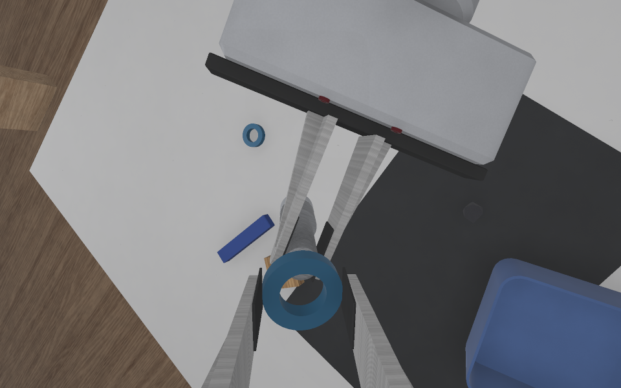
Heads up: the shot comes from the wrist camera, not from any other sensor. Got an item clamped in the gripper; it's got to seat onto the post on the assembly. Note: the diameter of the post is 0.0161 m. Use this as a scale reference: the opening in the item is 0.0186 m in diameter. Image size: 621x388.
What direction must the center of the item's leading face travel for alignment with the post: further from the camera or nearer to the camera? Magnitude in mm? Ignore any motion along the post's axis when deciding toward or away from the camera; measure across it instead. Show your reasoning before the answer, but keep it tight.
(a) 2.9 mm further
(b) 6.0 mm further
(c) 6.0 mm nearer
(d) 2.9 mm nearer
Leading end at (301, 285), post at (301, 266)
Gap along the axis ≈ 11.3 mm
Pushed straight on, it lands at (300, 272)
Its miss has a component of 5.9 px further from the camera
Scale that way ≈ 2.05 px/mm
Offset = 5.9 / 2.05 = 2.9 mm
So: d
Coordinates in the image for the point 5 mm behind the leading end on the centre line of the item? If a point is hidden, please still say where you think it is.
(302, 292)
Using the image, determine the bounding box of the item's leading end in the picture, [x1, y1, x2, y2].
[262, 250, 338, 318]
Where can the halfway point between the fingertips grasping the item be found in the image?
(302, 287)
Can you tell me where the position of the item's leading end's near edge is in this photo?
(298, 250)
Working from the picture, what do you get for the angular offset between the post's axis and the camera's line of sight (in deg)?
27
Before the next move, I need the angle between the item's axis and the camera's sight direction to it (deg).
31
